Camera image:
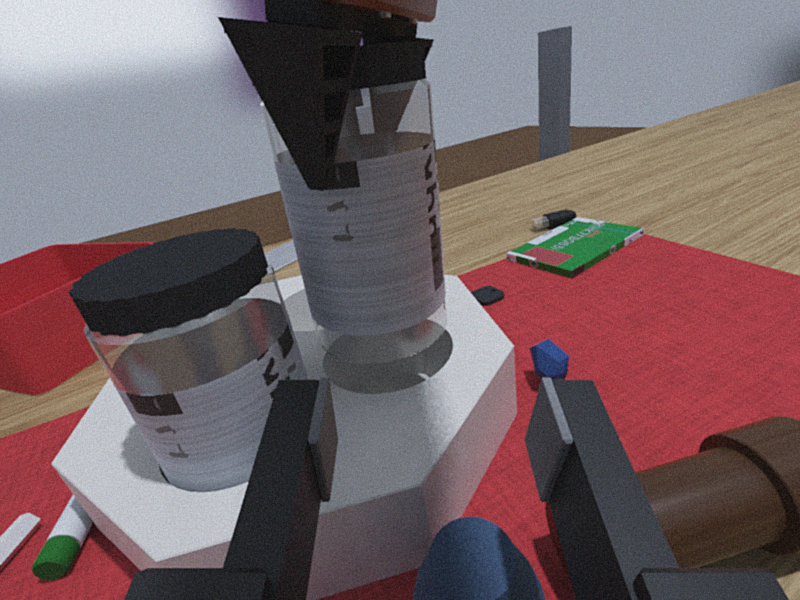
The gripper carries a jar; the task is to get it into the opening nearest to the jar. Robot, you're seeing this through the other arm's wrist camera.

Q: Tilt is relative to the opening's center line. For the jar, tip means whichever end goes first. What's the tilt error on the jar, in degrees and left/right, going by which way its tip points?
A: 2° left
